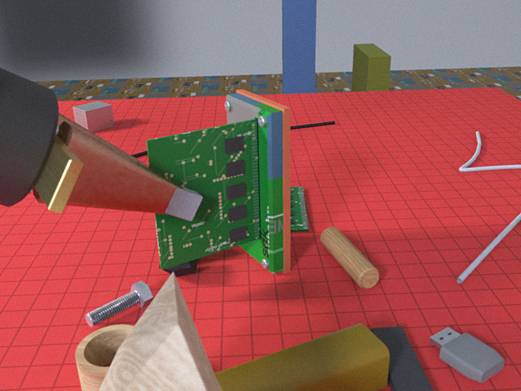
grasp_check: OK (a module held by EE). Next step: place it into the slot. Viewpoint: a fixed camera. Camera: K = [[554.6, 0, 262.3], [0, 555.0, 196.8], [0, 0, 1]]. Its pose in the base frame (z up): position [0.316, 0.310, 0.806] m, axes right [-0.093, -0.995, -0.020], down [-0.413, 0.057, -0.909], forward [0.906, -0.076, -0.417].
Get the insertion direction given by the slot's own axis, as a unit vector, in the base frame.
[0.45, -0.90, 0.00]

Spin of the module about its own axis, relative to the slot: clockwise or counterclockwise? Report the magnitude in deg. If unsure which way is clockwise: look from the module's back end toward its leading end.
0°

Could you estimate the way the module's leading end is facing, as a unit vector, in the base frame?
[0.45, -0.90, 0.00]

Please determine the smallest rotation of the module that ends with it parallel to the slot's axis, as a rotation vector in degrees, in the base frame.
[0, 0, 0]

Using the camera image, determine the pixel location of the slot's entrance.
[258, 181]

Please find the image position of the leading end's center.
[257, 181]

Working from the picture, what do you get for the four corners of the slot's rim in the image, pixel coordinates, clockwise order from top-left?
[254, 116], [258, 118], [261, 241], [258, 238]

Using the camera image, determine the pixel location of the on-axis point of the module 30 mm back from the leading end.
[212, 193]

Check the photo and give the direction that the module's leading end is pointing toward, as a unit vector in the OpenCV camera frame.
[0.85, -0.24, 0.47]

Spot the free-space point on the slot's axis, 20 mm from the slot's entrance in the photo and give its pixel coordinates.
[228, 189]

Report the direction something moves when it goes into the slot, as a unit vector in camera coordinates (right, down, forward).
[0.85, -0.24, 0.47]

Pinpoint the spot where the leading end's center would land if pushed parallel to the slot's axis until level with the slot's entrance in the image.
[258, 181]

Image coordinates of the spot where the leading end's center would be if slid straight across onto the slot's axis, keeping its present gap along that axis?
[257, 181]

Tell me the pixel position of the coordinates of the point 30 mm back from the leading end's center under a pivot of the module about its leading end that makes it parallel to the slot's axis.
[212, 193]
